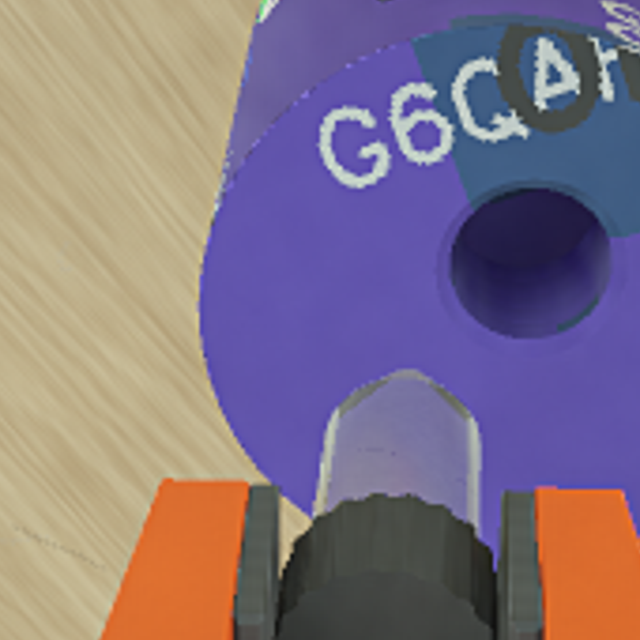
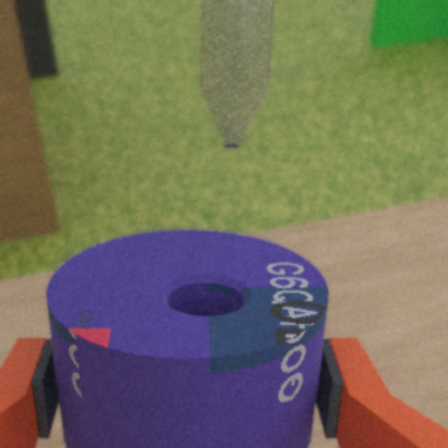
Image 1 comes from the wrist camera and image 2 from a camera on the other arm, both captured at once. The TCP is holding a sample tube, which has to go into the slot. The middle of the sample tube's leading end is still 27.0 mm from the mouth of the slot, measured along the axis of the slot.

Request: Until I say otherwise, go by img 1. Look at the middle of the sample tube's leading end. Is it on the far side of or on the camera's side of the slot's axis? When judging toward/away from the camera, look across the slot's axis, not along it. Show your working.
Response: Img 1: tip at (408, 385), slot at (531, 270)
Img 2: tip at (231, 146), slot at (205, 293)
Let g be the gap along the axis, d the offset away from img 1's camera, and s the offset to the right in img 1
s ≈ -11.8 mm
In img 1 it looks 8.6 mm out along the axis: 0.4 g + 0.91 d + 0.06 s = 8.6
In img 2 it looks 29.0 mm out along the axis: 0.89 g + 0.12 d - 0.44 s = 29.0
Solving: g = 27.0 mm, d = -1.6 mm
Answer: camera's side
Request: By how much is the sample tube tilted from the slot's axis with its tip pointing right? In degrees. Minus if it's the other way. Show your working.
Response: Tip at (408, 385)
30 mm back along its center line: (392, 562)
If it were straight, that would be at (405, 562)
The difference has a component of 12.7 px left
At about 13.17 px/mm, that's 12.7 / 13.17 = 1.0 mm
Its back end leans asin(1.0 / 30) = 2° that way, so its tip points right
Answer: +2
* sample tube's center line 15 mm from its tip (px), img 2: (235, 64)
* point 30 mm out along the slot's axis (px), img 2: (208, 146)
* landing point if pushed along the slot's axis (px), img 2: (227, 270)
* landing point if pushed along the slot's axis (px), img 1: (409, 261)
